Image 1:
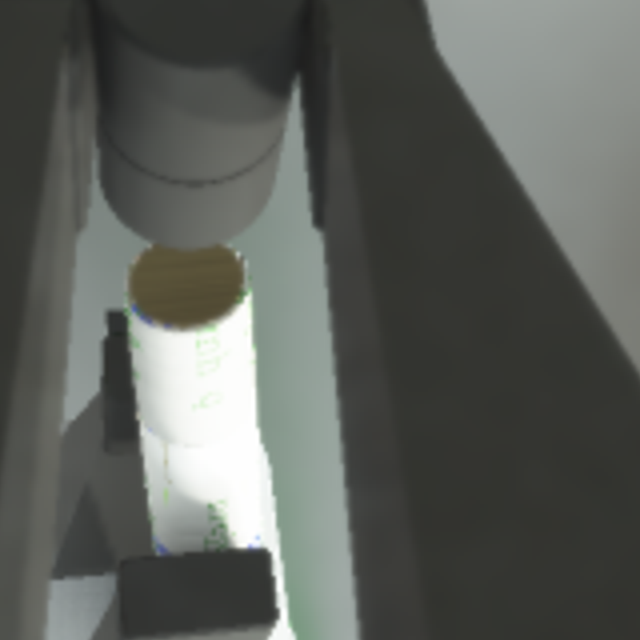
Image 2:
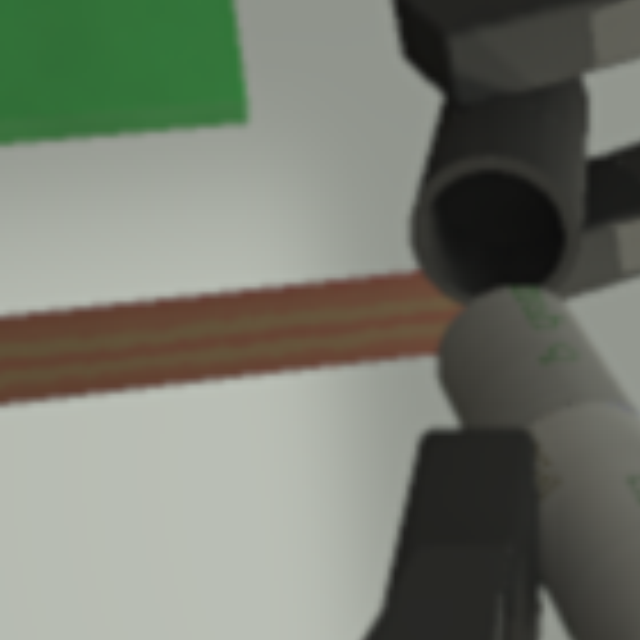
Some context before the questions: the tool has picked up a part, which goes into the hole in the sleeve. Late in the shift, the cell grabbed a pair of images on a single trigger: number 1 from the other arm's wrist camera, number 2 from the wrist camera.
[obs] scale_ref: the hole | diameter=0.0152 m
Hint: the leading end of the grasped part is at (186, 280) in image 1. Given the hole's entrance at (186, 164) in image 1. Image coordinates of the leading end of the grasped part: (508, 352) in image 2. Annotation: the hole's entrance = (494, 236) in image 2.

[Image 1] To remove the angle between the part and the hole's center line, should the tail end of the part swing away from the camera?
Yes
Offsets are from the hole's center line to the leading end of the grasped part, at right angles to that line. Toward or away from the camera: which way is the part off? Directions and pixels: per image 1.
Toward the camera
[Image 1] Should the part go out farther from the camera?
Yes
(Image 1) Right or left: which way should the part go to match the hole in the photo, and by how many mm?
Left, 1 mm
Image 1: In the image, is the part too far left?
No
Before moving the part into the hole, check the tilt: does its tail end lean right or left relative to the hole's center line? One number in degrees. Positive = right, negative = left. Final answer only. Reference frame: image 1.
7
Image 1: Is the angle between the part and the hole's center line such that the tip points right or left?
Left
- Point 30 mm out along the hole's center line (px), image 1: (177, 272)
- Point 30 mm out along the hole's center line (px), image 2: (470, 375)
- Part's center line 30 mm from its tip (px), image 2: (614, 534)
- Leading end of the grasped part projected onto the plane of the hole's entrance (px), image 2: (523, 241)
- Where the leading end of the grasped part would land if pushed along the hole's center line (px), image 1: (195, 191)
